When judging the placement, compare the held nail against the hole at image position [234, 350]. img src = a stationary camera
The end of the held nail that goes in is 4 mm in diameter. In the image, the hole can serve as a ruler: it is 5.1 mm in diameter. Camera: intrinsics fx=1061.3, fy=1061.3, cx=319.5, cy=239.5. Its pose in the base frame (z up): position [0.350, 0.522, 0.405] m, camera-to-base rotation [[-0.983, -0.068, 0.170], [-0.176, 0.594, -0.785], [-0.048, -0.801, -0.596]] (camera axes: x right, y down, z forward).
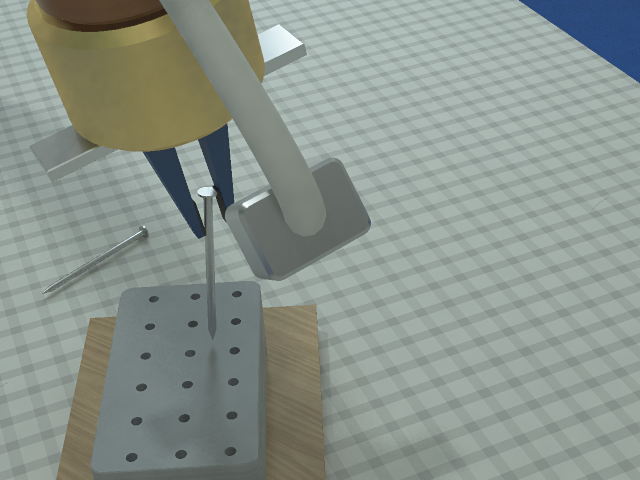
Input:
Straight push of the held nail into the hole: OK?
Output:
Not yet. Swing the held nail's top 5° left and 5° toward the camera, pivoting on its tip. Shift the held nail 9.6 mm right and 7.7 mm toward the camera. Then push it straight in.
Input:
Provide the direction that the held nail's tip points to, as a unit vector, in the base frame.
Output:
[0.05, 0.11, -0.99]
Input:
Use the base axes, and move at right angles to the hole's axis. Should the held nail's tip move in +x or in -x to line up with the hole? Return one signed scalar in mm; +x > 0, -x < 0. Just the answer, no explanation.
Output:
-11.6
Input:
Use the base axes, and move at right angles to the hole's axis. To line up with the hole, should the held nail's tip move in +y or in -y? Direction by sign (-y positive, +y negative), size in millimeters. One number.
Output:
-4.0
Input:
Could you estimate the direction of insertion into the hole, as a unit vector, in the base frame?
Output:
[0.00, 0.00, -1.00]
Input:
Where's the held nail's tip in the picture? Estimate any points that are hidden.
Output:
(212, 339)
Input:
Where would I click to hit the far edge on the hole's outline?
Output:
(234, 347)
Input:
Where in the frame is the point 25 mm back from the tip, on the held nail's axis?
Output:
(211, 296)
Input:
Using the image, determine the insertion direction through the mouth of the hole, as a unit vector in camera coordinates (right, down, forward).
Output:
[0.05, 0.80, 0.60]
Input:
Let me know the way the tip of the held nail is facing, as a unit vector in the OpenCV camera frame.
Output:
[-0.02, 0.86, 0.51]
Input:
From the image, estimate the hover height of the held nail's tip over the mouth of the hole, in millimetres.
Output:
2.3
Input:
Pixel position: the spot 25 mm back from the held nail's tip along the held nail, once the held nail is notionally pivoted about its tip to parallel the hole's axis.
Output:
(206, 299)
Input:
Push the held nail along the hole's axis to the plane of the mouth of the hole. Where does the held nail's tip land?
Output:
(213, 343)
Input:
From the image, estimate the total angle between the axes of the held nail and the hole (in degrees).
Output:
7
